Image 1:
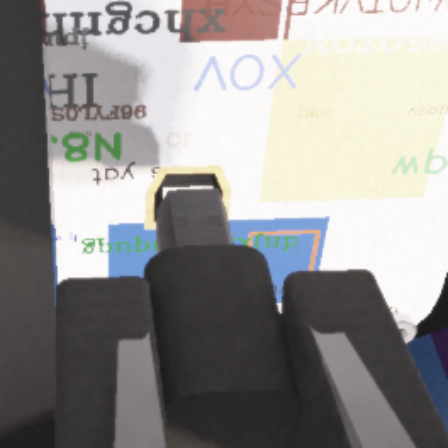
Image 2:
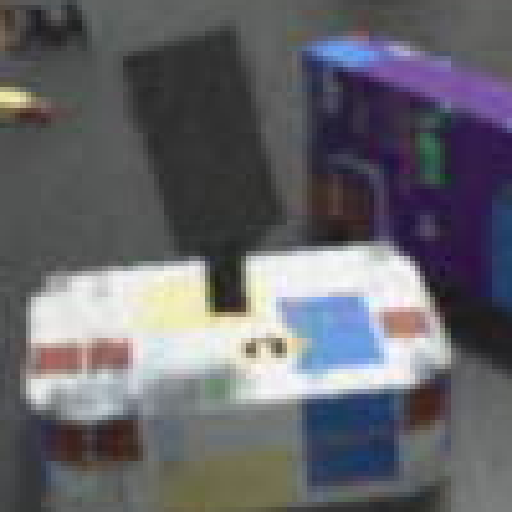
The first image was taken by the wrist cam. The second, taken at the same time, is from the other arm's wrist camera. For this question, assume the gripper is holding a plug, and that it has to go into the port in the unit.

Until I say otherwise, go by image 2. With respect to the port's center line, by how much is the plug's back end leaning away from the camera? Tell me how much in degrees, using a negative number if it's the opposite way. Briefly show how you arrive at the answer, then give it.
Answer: Leading end at [227, 308]
10 mm back along its center line: [223, 254]
If it were straight, that would be at [223, 254]
The difference has a component of 0.1 px further from the camera
At about 2.56 px/mm, that's 0.1 / 2.56 = 0.0 mm
Its back end leans asin(0.0 / 10) = 0° that way
Answer: 0
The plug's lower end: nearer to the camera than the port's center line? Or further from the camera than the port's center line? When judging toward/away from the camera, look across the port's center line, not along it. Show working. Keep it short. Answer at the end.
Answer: Image 2: leading end at [227, 308], port at [264, 348]
Image 1: leading end at [190, 211], port at [188, 197]
Let g be the gap along the axis, d the offset away from image 2's camera, and s the offset to the right in image 2
s ≈ -5.8 mm
In image 2 it looks 7.3 mm out along the axis: 0.88 g + 0.48 d + 0.01 s = 7.3
In image 1 it looks 0.0 mm across the axis (right is positive): 0.97 d - 0.24 s = 0.0
Solving: g = 9.1 mm, d = -1.4 mm
Answer: Nearer
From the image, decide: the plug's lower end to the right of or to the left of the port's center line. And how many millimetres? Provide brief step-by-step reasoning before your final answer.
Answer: Leading end at [227, 308], port at [264, 348]
Gap along the axis ≈ 9.1 mm
Pushed straight in, it lands at [231, 355]
Its miss has a component of 33.2 px to the left
Scale that way ≈ 5.76 px/mm
Offset = 33.2 / 5.76 = 5.8 mm
Answer: Left, 5.8 mm
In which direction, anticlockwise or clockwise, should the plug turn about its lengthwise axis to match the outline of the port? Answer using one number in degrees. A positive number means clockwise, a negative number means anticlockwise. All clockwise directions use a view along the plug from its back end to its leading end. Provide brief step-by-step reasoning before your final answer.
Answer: Across its leading end, its midline runs from [206, 310] to [248, 305]
Matched to the port, that would run from [206, 310] to [248, 305]
So it's rolled about 0°
Answer: 0
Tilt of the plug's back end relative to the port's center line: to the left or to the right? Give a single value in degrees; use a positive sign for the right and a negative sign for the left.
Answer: 0
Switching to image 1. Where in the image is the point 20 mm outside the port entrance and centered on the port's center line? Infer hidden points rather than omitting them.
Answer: [207, 314]
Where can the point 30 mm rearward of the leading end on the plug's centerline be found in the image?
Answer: [226, 423]
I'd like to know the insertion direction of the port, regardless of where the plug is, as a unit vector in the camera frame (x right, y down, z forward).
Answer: [-0.05, -0.67, 0.75]
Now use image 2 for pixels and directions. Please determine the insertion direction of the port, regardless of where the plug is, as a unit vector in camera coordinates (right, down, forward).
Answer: [-0.03, 0.93, 0.37]
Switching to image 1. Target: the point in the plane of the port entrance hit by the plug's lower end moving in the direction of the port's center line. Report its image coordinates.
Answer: [182, 161]
